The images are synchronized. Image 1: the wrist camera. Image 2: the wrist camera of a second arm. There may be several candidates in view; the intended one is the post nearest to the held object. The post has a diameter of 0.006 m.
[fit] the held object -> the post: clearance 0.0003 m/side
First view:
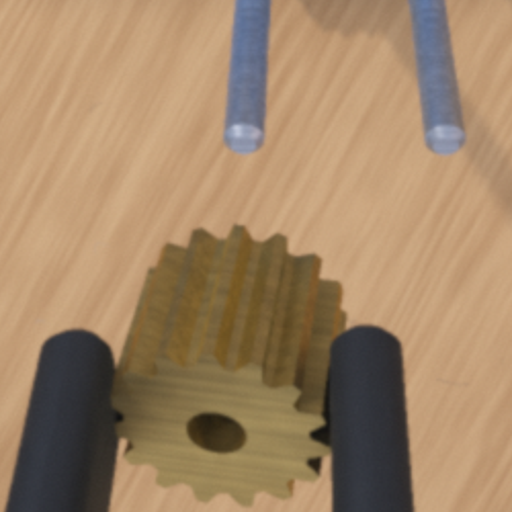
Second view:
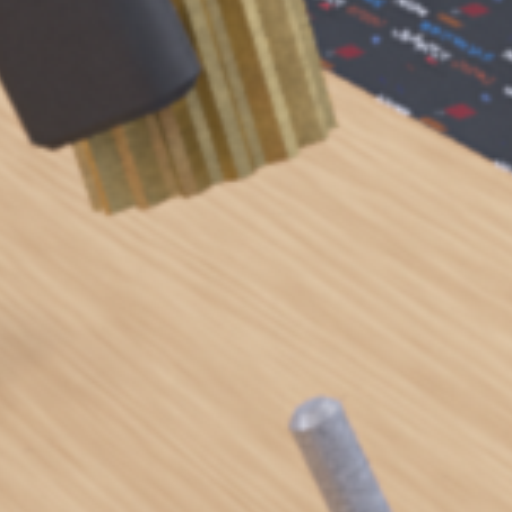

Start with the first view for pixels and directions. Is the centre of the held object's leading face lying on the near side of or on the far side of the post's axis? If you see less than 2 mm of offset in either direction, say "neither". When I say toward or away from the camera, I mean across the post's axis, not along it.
near side

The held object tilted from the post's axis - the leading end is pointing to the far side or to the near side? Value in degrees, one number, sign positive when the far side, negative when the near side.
4

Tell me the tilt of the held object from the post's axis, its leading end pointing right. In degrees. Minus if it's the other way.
8

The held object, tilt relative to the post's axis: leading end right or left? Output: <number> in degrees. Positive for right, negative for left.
8
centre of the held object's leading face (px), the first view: [245, 300]
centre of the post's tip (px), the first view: [243, 145]
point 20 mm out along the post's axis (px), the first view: [235, 263]
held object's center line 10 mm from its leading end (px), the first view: [229, 372]
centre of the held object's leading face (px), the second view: [214, 167]
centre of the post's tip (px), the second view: [309, 405]
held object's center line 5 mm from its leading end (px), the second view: [198, 117]
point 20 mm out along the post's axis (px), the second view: [229, 237]
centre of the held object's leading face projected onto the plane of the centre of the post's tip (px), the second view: [327, 408]
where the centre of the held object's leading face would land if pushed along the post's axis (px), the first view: [255, 129]

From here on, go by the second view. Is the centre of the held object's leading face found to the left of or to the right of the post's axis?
right

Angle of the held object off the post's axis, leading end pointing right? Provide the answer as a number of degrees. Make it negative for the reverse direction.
-8

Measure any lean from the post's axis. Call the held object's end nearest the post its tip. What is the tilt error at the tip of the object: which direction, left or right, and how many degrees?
Left, 8°

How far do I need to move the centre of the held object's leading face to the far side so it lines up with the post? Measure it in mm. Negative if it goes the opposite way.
3.2
